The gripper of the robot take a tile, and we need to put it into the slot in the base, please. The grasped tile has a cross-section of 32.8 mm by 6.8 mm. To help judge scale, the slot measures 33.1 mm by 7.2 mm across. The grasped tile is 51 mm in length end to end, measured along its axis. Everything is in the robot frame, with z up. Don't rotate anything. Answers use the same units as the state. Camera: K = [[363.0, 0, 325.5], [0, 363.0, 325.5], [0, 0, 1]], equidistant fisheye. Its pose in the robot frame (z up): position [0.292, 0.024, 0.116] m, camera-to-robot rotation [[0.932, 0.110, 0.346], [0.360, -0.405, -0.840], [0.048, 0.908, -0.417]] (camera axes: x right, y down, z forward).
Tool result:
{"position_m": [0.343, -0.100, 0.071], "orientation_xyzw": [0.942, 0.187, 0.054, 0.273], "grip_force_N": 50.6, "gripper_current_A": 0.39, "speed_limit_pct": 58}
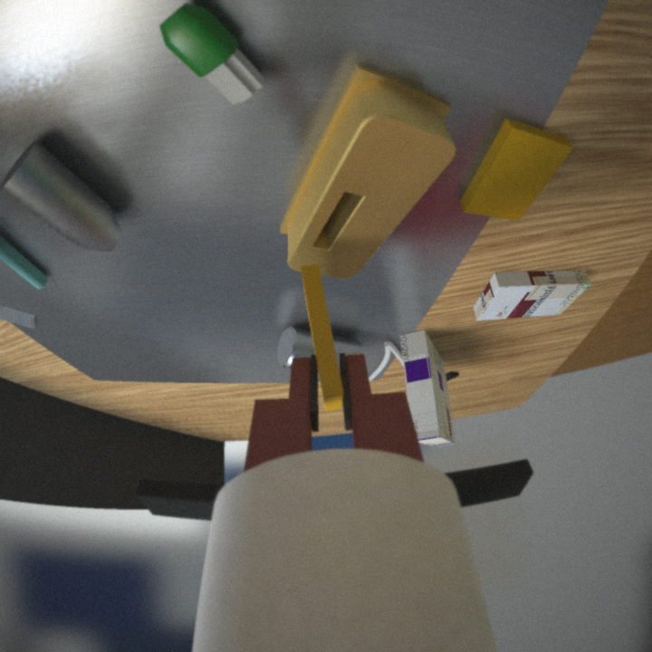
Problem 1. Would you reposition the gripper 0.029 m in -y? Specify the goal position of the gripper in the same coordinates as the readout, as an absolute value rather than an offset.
[0.343, -0.129, 0.071]

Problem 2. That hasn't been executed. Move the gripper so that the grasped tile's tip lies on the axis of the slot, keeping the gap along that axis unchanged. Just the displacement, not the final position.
[0.000, 0.029, 0.000]
